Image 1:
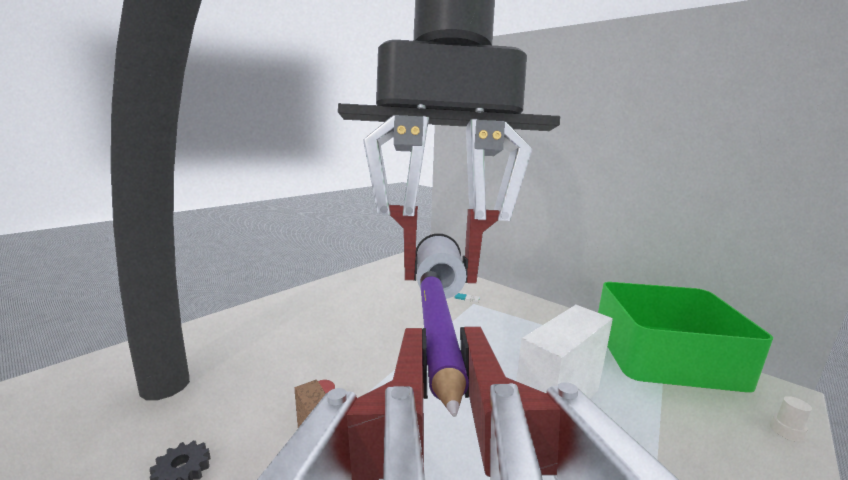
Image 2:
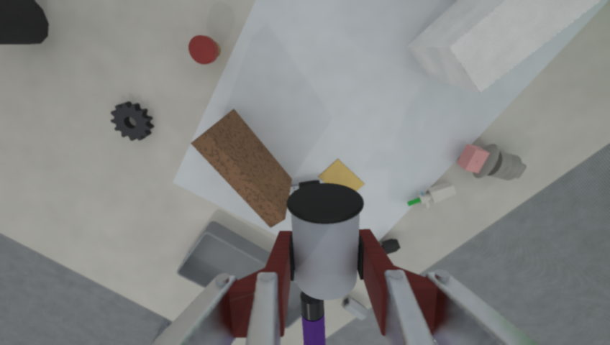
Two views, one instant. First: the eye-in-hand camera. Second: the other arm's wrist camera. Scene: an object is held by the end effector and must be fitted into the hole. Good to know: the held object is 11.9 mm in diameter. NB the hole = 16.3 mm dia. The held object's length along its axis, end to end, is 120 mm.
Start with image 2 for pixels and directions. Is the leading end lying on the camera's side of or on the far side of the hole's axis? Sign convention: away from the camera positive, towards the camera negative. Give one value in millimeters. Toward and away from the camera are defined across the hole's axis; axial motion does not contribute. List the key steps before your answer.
Image 2: leading end at [311, 293], hole at [325, 274]
Image 1: leading end at [430, 280], hole at [441, 276]
Let g be the gap along the axis, d the offset away from image 2's camera, and s the offset to the right in image 2
s ≈ -7.2 mm
In image 2 it looks 8.8 mm out along the axis: 0.72 g - 0.69 d - 0.02 s = 8.8
In image 1 it looks 1.2 mm out along the axis: 0.36 g + 0.91 d + 0.2 s = 1.2
Solving: g = 10.7 mm, d = -1.3 mm
Final answer: -1.3
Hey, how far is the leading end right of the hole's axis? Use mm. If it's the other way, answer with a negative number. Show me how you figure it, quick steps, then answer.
Leading end at [311, 293], hole at [325, 274]
Gap along the axis ≈ 10.7 mm
Pushed straight in, it lands at [311, 277]
Its miss has a component of 14.8 px left
Scale that way ≈ 2.06 px/mm
Offset = 14.8 / 2.06 = 7.2 mm
Final answer: -7.2
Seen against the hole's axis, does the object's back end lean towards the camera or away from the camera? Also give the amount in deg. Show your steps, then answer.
Leading end at [311, 293]
20 mm back along its center line: [313, 324]
If it were straight, that would be at [312, 321]
The difference has a component of 2.7 px towards the camera
At about 1.72 px/mm, that's 2.7 / 1.72 = 1.6 mm
Its back end leans asin(1.6 / 20) = 5° that way, so its leading end points away from the camera
Final answer: 5° towards
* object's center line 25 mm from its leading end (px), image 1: [432, 295]
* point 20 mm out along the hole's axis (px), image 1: [443, 289]
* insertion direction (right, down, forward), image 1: [-0.02, -0.26, 0.97]
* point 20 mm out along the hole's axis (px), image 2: [326, 304]
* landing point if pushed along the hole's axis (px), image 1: [429, 274]
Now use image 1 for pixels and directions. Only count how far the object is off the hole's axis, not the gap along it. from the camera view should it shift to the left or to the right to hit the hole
to the right
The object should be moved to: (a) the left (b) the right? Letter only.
b
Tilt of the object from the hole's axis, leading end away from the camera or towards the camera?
away
